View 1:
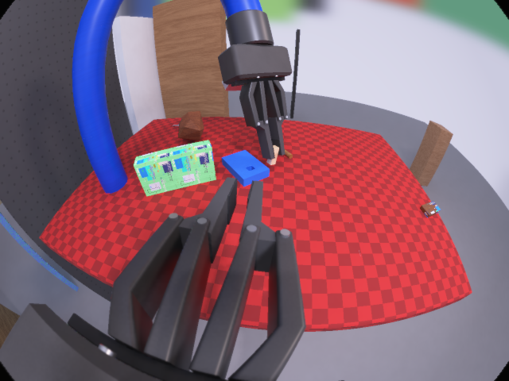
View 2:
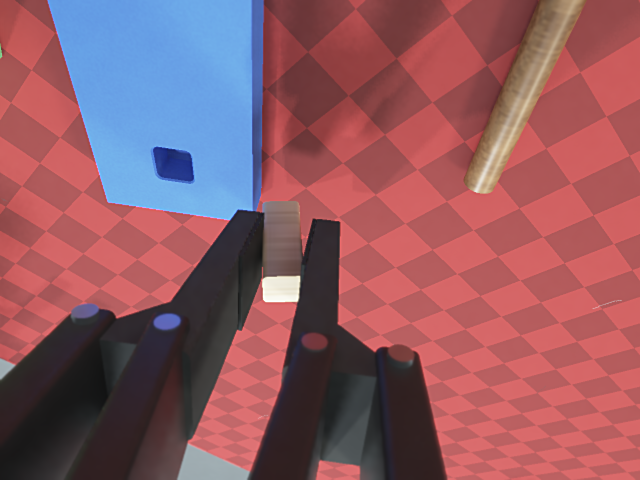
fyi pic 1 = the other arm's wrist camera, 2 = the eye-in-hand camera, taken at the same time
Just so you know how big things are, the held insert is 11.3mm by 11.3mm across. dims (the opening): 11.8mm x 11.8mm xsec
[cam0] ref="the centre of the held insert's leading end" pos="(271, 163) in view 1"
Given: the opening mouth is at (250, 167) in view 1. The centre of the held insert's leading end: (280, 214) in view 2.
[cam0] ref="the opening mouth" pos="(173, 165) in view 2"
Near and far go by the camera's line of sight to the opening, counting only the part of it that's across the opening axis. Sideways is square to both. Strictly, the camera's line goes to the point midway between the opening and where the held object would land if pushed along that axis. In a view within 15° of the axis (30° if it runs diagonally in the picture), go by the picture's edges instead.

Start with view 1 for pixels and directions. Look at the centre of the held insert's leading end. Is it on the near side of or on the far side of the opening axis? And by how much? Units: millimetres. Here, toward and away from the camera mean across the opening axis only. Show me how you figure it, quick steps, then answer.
View 1: tip at (271, 163), opening at (250, 167)
View 2: tip at (280, 214), opening at (173, 165)
Let g be the gap along the axis, d the offset away from view 1's camera, and s the offset to the right in view 1
s ≈ 33.8 mm
In view 1 it looks 8.2 mm out along the axis: 0.82 g + 0.57 d - 0.04 s = 8.2
In view 2 it looks -2.3 mm out along the axis: 0.68 g - 0.72 d + 0.12 s = -2.3
Solving: g = 3.3 mm, d = 12.0 mm
Answer: 12.0 mm to the far side
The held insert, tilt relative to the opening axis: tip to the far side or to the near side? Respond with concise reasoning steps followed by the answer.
If it were straight, the held insert would be seen about 57° from end-on
It's seen about 64° from end-on
Its rear end leans 64 - 57 = 7° to the far side, so its tip points to the near side
Answer: near side
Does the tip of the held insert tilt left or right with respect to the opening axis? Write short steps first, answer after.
Tip at (271, 163)
20 mm back along its center line: (273, 152)
If it were straight, that would be at (271, 152)
The difference has a component of 1.9 px right
At about 0.62 px/mm, that's 1.9 / 0.62 = 3.1 mm
Its rear end leans asin(3.1 / 20) = 9° that way, so its tip points left
Answer: left
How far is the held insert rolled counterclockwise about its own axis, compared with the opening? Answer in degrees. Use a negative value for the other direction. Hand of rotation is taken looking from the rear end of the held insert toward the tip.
2
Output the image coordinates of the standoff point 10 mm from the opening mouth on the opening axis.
(250, 162)
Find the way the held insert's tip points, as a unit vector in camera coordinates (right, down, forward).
[-0.17, 0.80, 0.57]
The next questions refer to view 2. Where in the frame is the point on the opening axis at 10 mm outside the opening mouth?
(162, 186)
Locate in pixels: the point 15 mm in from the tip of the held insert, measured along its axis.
(282, 249)
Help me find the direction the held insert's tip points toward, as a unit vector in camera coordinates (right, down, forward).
[-0.07, -0.73, 0.68]
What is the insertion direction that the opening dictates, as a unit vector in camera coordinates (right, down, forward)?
[0.12, -0.72, 0.69]
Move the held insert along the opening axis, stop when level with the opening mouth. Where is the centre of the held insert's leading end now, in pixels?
(282, 207)
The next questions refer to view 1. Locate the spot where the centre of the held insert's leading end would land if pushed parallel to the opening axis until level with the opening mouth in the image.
(270, 164)
